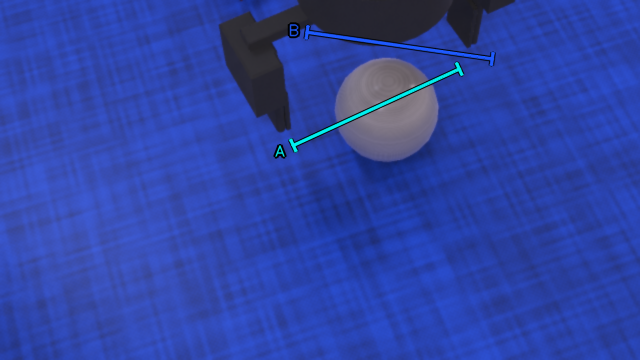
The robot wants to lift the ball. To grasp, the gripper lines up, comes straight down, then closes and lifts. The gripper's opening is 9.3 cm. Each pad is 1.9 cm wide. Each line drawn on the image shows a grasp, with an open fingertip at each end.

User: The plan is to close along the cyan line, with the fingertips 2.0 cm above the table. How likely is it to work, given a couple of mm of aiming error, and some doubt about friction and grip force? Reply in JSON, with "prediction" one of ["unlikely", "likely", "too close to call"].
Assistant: {"prediction": "likely"}
